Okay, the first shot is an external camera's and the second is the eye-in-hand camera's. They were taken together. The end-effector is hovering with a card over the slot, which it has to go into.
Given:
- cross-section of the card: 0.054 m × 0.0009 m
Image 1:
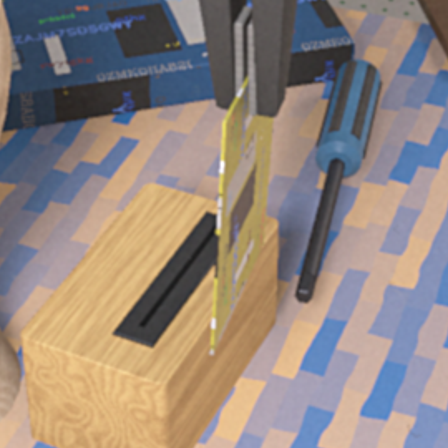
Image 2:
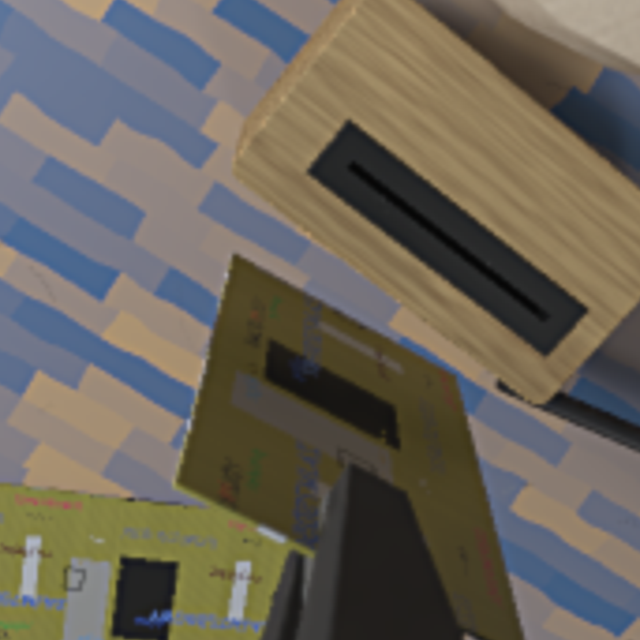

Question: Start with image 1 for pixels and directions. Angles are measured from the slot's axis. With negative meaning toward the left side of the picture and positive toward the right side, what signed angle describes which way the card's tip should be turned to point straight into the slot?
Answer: +3°
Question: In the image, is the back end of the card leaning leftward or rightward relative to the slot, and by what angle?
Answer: Rightward, 3°
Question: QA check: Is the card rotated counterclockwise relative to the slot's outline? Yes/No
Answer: Yes
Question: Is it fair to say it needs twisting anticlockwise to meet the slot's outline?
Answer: No
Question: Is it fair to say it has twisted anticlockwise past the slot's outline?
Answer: Yes
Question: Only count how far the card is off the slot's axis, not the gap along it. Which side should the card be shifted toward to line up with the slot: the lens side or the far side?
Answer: the far side
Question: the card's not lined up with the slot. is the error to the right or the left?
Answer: to the right
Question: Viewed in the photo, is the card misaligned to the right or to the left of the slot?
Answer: Right
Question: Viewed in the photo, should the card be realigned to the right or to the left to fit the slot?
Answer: Left
